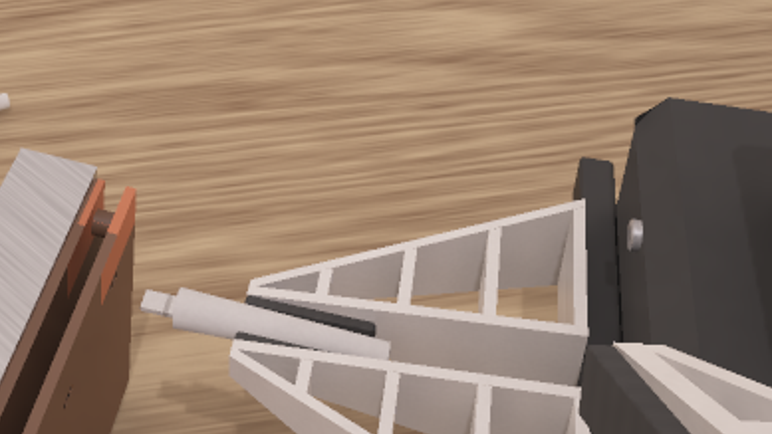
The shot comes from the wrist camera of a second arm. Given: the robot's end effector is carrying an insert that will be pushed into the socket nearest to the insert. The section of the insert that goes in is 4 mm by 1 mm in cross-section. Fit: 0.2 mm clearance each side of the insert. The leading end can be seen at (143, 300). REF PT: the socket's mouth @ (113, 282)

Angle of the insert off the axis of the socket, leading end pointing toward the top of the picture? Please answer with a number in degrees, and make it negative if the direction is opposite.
-3
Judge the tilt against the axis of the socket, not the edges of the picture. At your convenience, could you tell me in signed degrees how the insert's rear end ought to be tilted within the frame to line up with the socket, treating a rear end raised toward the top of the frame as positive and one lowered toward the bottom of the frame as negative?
-3°
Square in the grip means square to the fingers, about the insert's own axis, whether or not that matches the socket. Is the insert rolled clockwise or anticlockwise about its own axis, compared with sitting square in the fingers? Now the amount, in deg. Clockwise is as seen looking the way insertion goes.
Can't tell exactly from this view: probably between 8 deg clockwise and 31 deg anticlockwise. A closer look or another angle would help.
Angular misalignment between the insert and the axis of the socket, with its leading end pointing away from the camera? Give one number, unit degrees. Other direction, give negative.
4
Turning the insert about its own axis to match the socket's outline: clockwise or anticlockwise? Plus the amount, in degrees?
Can't tell exactly from this view: somewhere between 23 deg clockwise and 16 deg anticlockwise. A closer look or another angle would help.
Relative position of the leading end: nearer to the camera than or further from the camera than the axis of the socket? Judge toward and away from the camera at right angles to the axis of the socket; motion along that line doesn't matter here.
nearer
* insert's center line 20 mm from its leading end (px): (256, 325)
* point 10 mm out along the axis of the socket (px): (166, 296)
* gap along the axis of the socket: 7 mm
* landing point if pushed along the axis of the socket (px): (103, 288)
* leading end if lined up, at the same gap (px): (151, 292)
